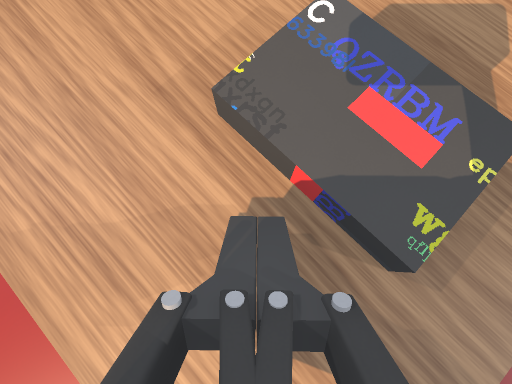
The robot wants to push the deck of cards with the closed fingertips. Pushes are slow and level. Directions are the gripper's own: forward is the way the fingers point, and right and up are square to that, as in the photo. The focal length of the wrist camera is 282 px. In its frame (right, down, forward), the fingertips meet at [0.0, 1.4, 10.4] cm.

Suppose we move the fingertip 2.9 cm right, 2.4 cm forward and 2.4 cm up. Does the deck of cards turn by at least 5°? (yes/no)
no
